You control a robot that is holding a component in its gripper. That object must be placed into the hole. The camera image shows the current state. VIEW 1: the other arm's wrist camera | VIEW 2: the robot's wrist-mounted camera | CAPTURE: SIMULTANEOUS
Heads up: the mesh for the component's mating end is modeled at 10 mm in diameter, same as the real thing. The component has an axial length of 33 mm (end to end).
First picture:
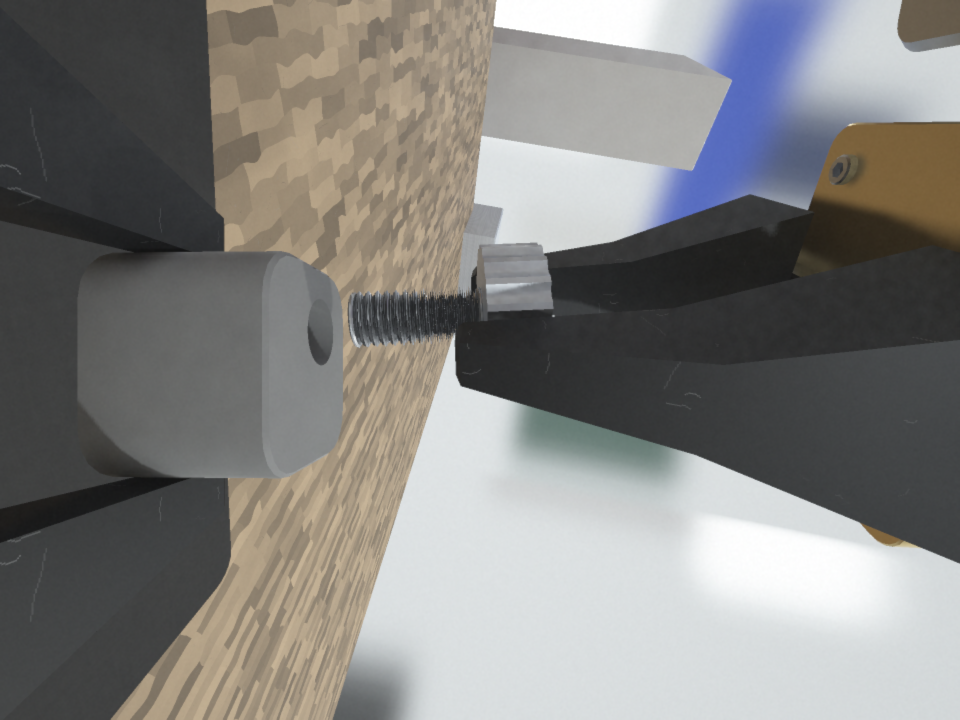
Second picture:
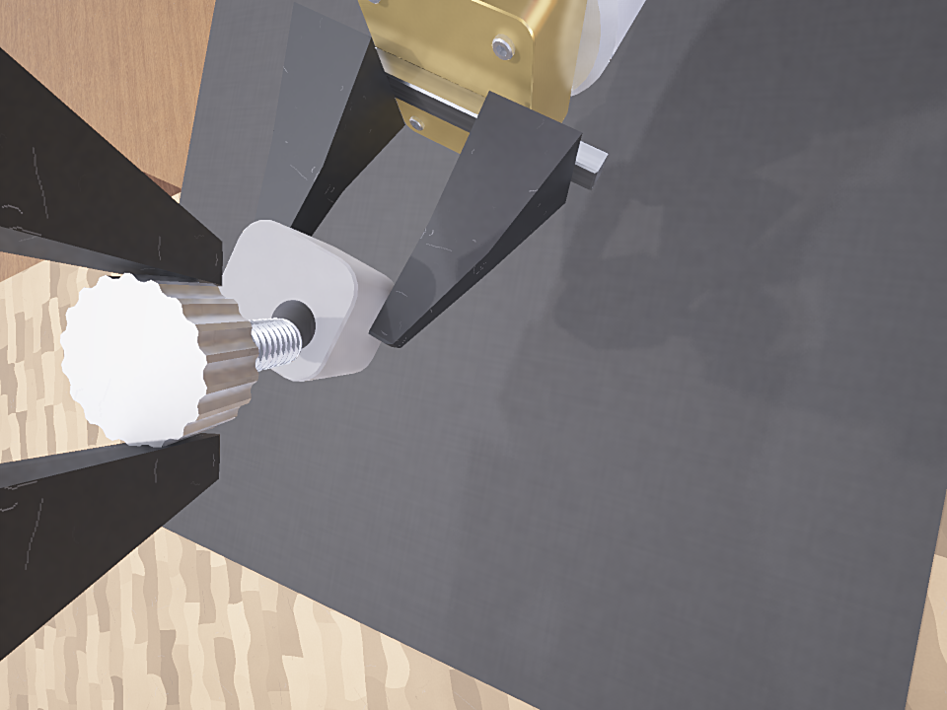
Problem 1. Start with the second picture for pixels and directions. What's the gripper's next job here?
Swing the component's tail end 5 degrees up in the image, pivoting on its leading end. Move the component 3.5 mm up in the image and 0.8 mm away from the camera. Then slide it straight in.
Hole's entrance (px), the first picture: (321, 332)
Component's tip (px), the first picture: (354, 320)
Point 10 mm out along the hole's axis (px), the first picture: (379, 332)
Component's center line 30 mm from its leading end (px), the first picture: (523, 312)
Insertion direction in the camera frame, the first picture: [-1.00, 0.00, 0.03]
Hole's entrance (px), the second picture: (292, 325)
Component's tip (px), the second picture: (282, 341)
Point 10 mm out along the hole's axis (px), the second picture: (261, 323)
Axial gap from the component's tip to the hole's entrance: 4.7 mm
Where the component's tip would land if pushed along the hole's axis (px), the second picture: (295, 341)
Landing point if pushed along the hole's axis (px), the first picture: (327, 320)
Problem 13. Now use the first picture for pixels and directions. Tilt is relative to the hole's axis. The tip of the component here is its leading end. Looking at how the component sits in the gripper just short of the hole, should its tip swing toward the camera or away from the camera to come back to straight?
Its tip should swing 5° away from the camera.
